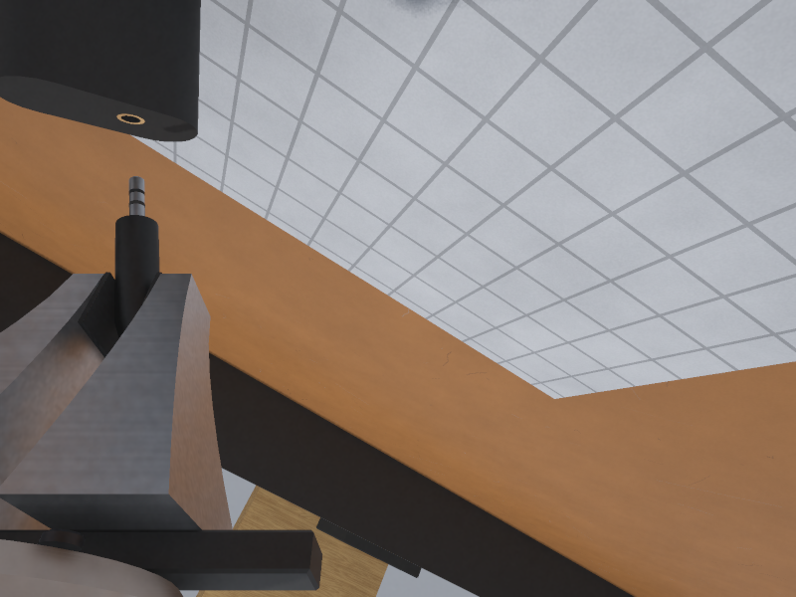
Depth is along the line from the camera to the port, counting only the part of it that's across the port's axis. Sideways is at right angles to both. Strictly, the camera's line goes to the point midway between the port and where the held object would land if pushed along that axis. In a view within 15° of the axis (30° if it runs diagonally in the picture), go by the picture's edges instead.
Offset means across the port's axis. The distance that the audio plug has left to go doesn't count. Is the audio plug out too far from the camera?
Yes
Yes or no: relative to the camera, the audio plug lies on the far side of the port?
Yes
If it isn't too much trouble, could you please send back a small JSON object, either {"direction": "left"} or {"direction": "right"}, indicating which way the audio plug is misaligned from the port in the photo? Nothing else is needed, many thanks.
{"direction": "right"}
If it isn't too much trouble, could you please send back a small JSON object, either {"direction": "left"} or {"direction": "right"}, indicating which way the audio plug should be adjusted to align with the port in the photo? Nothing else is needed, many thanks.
{"direction": "left"}
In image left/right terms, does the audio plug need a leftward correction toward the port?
Yes
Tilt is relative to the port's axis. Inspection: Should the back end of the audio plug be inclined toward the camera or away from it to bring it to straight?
The back end should be inclined 22.3° away from the camera.
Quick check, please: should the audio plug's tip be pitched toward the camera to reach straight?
Yes
